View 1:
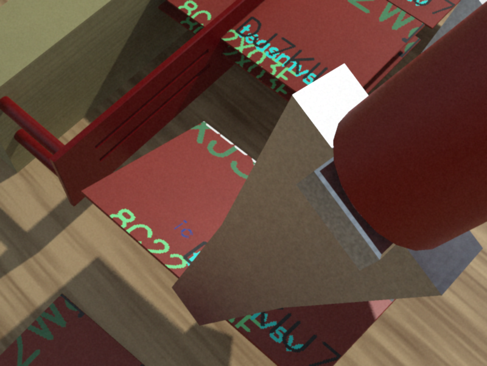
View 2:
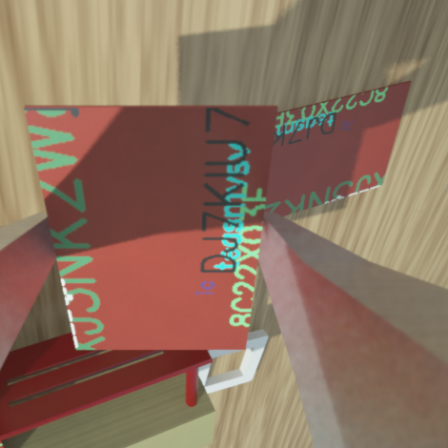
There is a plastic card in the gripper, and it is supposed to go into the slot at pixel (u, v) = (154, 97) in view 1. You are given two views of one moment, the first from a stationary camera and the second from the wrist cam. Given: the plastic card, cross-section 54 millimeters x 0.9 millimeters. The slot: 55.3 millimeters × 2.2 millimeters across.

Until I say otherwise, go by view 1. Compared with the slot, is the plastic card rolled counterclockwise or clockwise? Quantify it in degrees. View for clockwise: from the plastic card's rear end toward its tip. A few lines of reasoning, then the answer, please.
Across its tip, its midline runs from (84, 189) to (200, 123)
Matched to the slot, that would run from (85, 208) to (202, 103)
So it's rolled about 22° clockwise
Final answer: 22° clockwise
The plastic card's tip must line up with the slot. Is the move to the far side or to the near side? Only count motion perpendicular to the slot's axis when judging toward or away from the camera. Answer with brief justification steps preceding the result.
View 1: tip at (146, 154), slot at (154, 97)
View 2: tip at (161, 349), slot at (90, 376)
Let g be the gap along the axis, d the offset away from view 1's camera, and s the offset downward in view 1
s ≈ 16.2 mm
In view 1 it looks 8.9 mm out along the axis: 0.88 g + 0.48 d - 0.02 s = 8.9
In view 2 it looks 1.8 mm out along the axis: 0.54 g + 0.77 d + 0.35 s = 1.8
Solving: g = 21.4 mm, d = -20.0 mm
Final answer: far side
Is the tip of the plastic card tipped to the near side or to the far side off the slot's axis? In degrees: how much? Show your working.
Tip at (146, 154)
50 mm back along its center line: (266, 252)
If it were straight, that would be at (266, 251)
The difference has a component of 0.4 px to the far side
At about 0.91 px/mm, that's 0.4 / 0.91 = 0.4 mm
Its rear end leans asin(0.4 / 50) = 0° that way
Final answer: 0°
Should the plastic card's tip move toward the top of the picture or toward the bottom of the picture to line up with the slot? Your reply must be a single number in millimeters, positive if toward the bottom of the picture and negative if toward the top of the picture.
-16.2
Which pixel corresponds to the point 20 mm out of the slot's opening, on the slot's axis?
(195, 129)
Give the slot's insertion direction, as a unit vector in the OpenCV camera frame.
[-0.74, -0.58, 0.34]
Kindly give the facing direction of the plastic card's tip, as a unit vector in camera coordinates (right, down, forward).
[-0.74, -0.58, 0.33]
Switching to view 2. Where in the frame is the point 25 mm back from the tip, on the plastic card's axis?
(158, 296)
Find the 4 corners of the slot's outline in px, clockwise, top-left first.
(9, 401), (162, 348), (164, 353), (9, 407)
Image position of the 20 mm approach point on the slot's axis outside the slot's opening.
(83, 341)
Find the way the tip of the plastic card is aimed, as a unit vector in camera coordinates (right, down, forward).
[0.00, 0.81, 0.59]
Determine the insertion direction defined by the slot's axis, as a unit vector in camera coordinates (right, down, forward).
[0.00, 0.81, 0.59]
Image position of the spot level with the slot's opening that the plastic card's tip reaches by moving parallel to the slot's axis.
(162, 386)
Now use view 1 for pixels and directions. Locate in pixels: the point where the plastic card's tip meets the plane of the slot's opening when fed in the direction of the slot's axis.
(99, 116)
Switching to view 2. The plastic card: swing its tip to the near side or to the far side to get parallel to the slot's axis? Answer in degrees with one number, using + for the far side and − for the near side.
0
